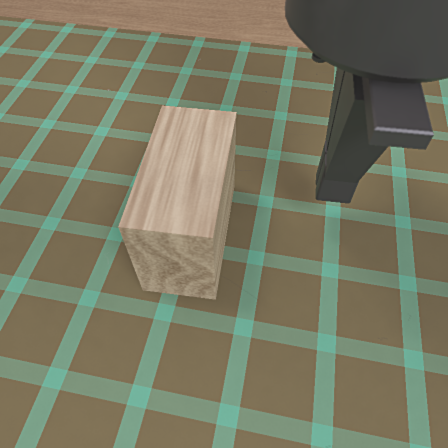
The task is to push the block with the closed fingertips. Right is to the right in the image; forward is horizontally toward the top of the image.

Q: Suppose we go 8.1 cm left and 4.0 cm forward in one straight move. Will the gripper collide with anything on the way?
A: Yes.
